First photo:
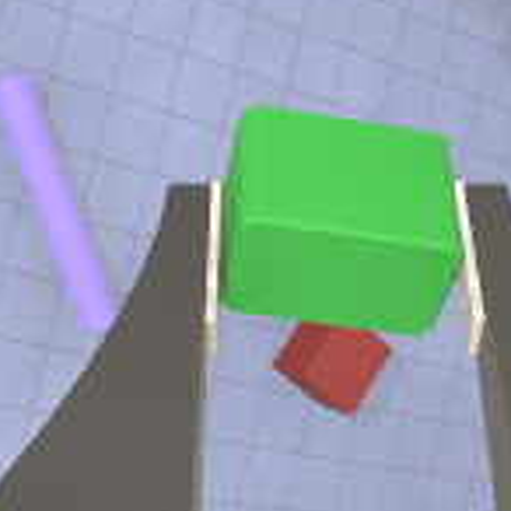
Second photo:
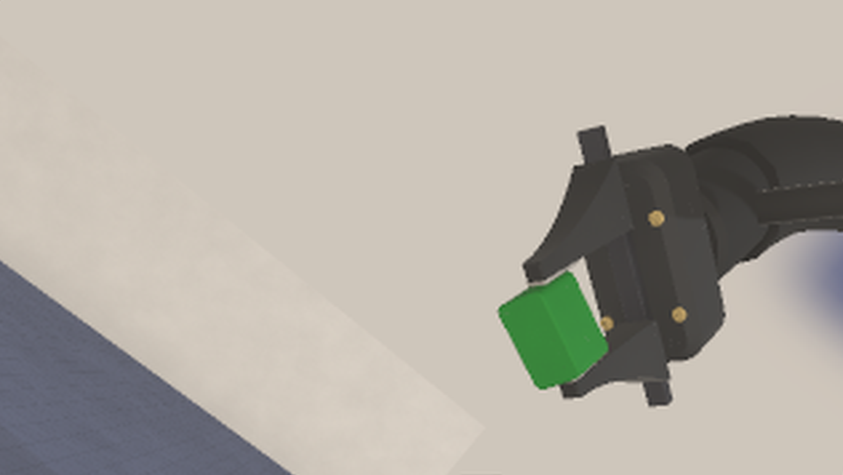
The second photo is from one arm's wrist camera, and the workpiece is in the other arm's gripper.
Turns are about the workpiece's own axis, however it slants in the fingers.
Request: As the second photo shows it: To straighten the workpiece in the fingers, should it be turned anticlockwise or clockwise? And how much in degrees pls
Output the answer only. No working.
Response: clockwise, 12°
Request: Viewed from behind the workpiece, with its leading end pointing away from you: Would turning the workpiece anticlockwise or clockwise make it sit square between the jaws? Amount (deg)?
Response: anticlockwise, 12°
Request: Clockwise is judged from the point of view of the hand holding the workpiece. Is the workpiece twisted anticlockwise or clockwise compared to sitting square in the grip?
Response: clockwise
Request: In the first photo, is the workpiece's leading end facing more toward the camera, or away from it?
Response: away
